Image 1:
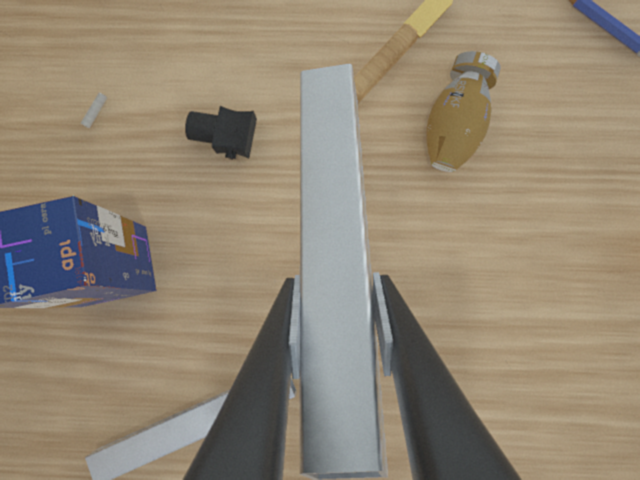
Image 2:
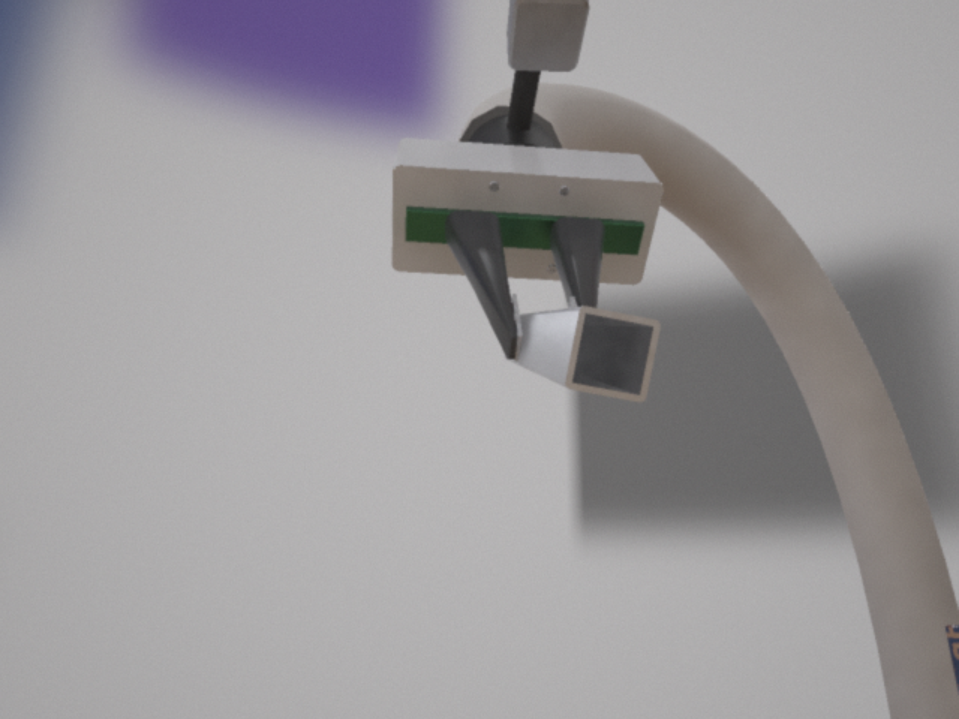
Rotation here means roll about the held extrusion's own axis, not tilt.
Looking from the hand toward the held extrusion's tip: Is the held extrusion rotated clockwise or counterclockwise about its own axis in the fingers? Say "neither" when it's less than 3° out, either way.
Counterclockwise
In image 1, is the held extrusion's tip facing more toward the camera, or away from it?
Away
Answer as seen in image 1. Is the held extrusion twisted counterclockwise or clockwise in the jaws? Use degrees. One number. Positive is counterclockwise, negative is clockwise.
8
